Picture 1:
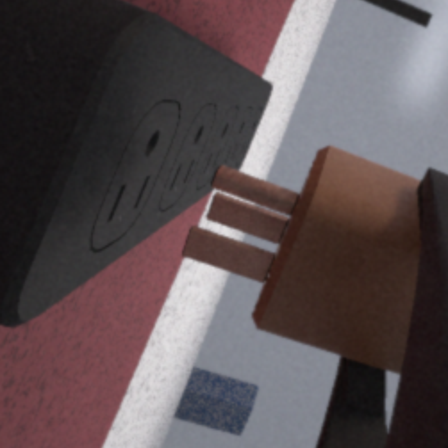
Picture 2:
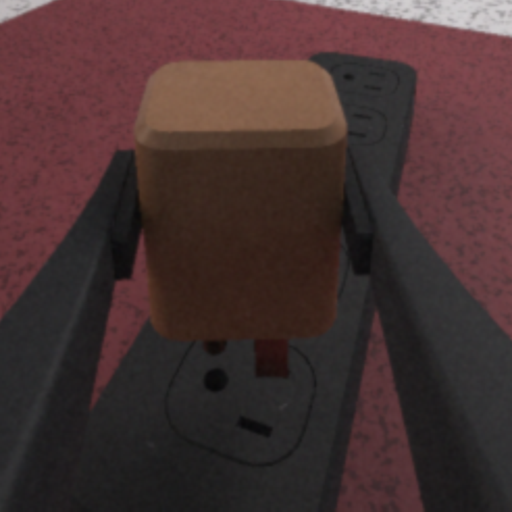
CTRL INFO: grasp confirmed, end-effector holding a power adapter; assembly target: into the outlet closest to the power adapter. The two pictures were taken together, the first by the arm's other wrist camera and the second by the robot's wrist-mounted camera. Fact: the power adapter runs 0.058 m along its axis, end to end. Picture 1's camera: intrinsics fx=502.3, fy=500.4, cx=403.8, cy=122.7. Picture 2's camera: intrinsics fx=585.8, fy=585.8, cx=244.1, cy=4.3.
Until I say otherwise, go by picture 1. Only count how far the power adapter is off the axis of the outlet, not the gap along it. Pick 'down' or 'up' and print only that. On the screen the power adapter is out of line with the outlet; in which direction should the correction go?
up
